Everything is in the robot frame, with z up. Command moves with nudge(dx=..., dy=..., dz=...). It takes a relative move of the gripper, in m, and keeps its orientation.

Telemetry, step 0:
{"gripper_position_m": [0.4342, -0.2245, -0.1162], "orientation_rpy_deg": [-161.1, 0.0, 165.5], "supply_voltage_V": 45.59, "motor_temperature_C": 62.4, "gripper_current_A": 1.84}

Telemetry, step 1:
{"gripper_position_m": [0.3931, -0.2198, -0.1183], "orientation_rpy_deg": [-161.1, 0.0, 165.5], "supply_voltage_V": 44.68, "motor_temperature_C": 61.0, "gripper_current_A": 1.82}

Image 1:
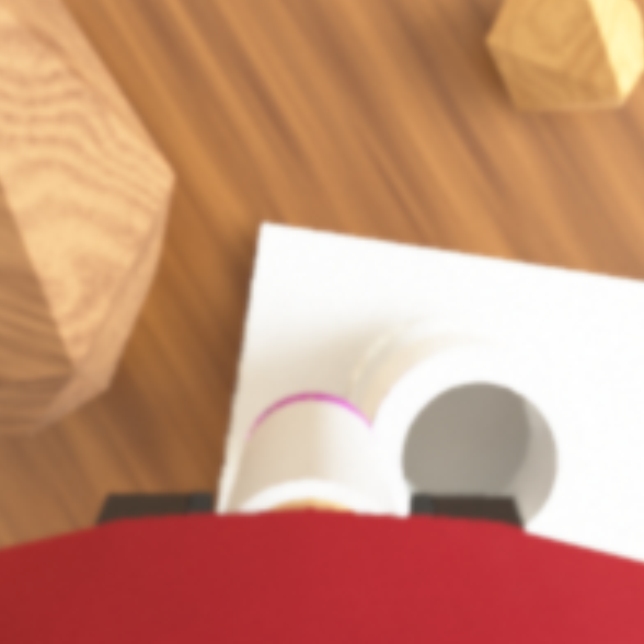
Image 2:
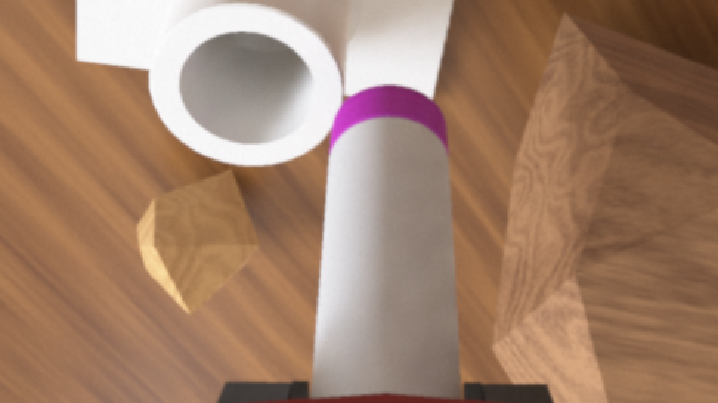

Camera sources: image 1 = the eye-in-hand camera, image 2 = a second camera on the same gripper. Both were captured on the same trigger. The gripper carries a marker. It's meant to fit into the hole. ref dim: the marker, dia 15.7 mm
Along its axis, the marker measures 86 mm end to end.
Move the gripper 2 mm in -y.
nudge(dx=0.0000, dy=-0.0020, dz=0.0000)
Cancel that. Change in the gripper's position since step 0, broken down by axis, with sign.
[-0.0411, 0.0047, -0.0021]
